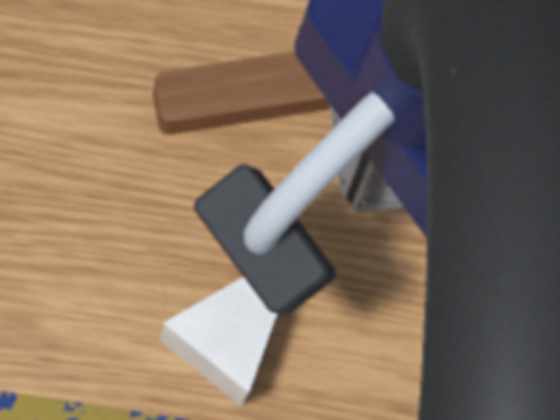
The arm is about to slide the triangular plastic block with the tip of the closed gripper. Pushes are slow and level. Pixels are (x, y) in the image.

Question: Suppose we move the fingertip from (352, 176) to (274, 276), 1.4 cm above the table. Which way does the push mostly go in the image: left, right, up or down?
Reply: down

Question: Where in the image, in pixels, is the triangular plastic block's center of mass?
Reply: (234, 328)

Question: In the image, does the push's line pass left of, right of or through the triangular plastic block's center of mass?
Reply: Through it

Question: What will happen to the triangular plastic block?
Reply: It slides along with almost no turn.
